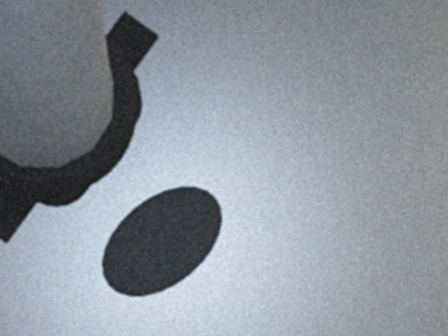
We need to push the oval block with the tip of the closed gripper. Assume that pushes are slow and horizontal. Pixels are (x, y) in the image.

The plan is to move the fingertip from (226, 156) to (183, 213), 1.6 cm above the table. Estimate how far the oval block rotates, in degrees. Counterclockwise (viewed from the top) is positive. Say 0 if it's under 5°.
0
